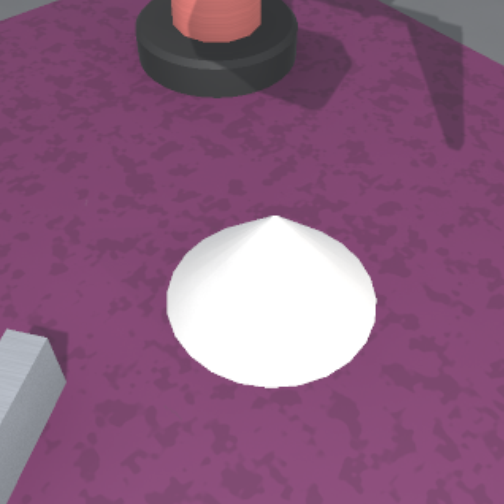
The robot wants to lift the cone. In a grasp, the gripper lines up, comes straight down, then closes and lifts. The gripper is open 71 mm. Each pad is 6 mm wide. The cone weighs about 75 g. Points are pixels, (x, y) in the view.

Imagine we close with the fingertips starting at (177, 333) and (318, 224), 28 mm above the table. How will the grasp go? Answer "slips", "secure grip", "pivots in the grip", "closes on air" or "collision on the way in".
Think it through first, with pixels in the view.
Way in: clear.
The fingers overlap it by 17 mm from their tips.
They meet a corner or a slope.
That's too steep for friction to hold.
Answer: slips
